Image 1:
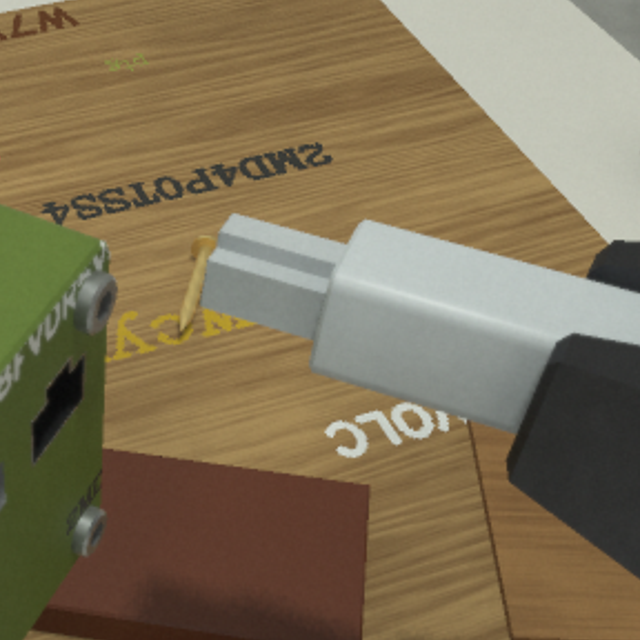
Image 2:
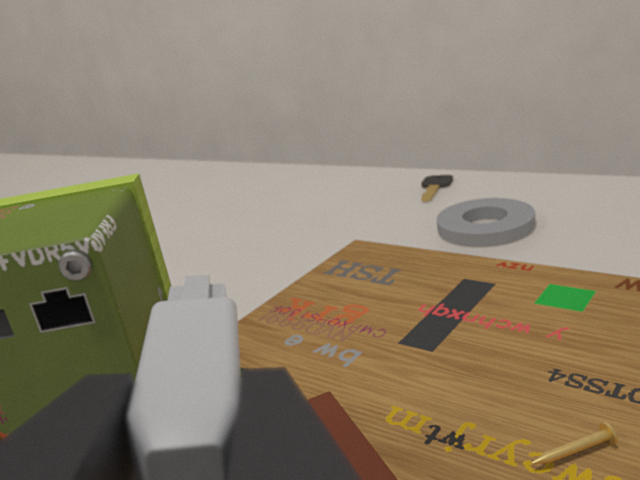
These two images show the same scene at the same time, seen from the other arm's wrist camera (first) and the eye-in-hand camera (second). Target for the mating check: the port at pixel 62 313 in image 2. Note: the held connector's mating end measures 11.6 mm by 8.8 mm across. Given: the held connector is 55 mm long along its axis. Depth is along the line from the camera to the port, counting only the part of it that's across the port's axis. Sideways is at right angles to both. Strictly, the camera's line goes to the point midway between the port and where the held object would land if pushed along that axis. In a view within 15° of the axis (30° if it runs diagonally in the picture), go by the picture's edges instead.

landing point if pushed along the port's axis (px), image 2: (201, 287)

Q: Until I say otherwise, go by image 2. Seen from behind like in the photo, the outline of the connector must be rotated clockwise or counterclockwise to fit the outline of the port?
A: counterclockwise
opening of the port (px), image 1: (58, 409)
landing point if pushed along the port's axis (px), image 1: (179, 247)
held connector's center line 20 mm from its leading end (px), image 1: (374, 306)
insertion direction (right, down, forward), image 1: [-0.88, -0.38, 0.29]

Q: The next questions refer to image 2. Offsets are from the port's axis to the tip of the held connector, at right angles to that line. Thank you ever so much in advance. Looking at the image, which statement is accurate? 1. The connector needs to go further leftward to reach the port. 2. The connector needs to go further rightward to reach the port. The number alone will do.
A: 1

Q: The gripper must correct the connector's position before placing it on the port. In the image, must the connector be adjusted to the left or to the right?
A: To the left

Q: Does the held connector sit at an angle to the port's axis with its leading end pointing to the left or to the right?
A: left

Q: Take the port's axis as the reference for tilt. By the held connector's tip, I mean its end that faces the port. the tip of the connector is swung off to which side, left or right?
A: left
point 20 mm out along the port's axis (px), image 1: (220, 474)

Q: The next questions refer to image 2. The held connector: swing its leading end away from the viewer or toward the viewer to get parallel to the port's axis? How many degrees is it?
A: 2.8° toward

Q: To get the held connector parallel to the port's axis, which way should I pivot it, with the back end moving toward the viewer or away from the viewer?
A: away

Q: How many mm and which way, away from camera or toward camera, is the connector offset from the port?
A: 19.0 mm toward the camera.
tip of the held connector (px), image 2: (199, 298)
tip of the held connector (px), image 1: (218, 261)
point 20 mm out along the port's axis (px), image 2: (30, 361)
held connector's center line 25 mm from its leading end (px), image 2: (194, 359)

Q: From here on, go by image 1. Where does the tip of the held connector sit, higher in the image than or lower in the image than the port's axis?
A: higher

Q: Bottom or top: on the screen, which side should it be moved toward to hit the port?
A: bottom

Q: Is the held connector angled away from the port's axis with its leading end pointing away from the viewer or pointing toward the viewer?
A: toward

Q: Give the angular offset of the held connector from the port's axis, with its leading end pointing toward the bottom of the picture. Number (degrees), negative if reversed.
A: +3.3

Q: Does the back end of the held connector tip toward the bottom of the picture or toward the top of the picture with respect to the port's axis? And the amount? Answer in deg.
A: 3.3° up

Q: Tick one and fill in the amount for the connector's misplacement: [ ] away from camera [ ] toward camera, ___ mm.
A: Away from camera, 22.0 mm

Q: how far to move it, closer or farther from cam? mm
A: closer, 22.0 mm
